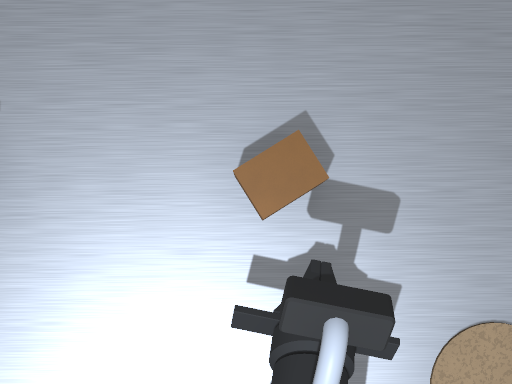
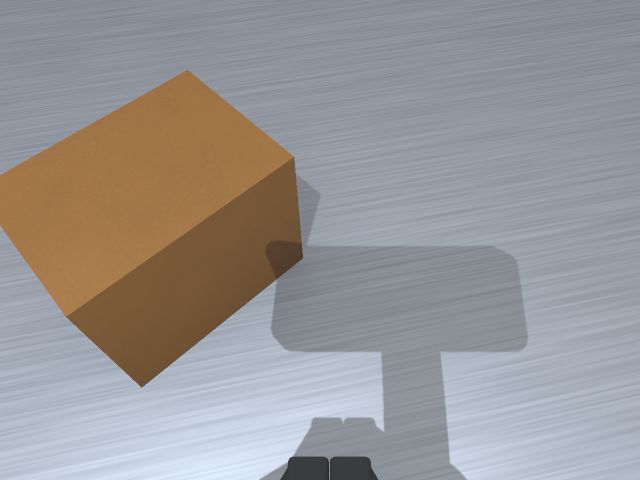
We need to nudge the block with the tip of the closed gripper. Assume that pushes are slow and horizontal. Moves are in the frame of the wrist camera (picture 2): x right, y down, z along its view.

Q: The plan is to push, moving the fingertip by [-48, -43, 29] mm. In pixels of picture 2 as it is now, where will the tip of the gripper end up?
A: [138, 251]

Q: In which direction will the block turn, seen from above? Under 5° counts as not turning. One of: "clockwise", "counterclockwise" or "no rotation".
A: clockwise

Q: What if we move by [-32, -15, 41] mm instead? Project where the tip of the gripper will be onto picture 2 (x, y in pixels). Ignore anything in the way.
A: [208, 352]

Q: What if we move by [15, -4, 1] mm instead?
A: [405, 456]

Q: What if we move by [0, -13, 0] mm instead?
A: [329, 413]

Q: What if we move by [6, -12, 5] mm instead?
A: [358, 405]

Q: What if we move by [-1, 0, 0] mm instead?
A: [326, 478]
